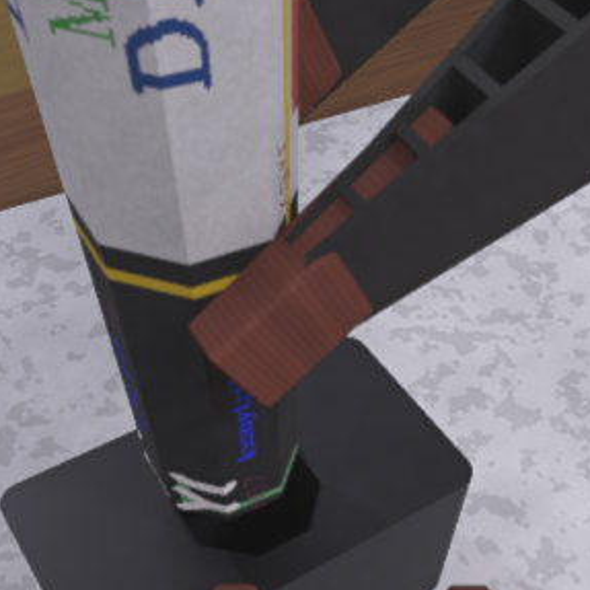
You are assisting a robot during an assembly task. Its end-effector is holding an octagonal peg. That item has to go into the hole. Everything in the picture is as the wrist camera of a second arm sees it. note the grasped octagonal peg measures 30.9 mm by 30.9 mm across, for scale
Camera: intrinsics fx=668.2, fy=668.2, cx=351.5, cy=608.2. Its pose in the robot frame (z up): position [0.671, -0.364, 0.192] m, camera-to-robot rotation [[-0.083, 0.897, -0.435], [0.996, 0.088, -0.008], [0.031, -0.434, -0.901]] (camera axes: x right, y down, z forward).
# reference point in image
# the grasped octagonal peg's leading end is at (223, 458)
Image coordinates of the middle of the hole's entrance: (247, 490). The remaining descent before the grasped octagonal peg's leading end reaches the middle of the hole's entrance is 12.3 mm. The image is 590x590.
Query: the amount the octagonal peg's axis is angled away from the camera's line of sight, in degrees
40
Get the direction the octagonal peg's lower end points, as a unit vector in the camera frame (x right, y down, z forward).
[-0.07, 0.45, 0.89]
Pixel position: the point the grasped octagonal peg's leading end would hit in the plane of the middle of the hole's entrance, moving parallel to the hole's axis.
(230, 491)
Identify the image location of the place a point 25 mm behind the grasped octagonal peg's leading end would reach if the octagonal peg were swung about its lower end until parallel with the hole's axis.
(205, 376)
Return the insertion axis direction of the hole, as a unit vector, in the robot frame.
[0.00, 0.00, -1.00]
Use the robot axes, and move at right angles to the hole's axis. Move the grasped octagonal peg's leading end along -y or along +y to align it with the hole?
+y
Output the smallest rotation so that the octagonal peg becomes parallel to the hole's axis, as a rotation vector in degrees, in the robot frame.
[2, 1, 0]
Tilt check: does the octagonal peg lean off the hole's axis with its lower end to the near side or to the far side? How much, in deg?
1° to the near side
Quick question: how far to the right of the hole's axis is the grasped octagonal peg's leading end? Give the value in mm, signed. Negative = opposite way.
-4.1
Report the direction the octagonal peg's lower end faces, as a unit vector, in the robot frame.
[0.03, -0.04, -1.00]
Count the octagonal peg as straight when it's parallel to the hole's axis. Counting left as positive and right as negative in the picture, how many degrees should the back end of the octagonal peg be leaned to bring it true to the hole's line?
3°
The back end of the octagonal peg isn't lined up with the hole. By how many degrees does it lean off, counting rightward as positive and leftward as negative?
+3°
